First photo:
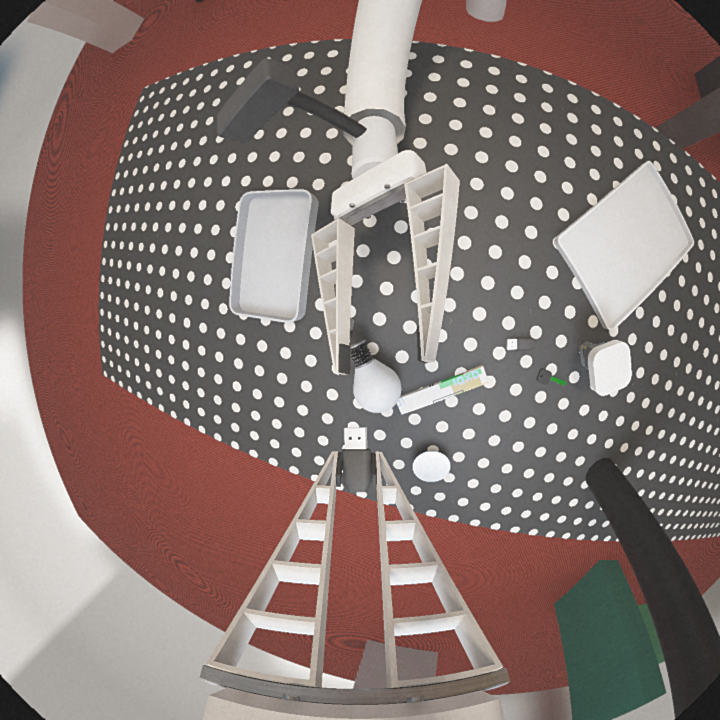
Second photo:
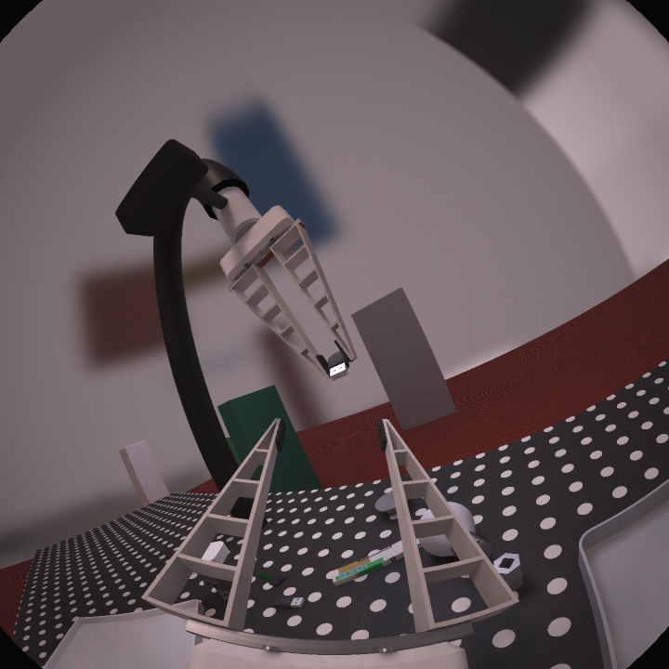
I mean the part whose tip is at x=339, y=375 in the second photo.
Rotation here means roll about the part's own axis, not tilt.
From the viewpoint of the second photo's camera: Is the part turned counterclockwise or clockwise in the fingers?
Clockwise
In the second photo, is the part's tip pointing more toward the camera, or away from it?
Toward
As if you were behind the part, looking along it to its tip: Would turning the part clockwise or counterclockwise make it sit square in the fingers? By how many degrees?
15° clockwise
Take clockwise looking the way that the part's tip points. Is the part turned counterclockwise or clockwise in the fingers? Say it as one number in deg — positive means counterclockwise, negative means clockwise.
15
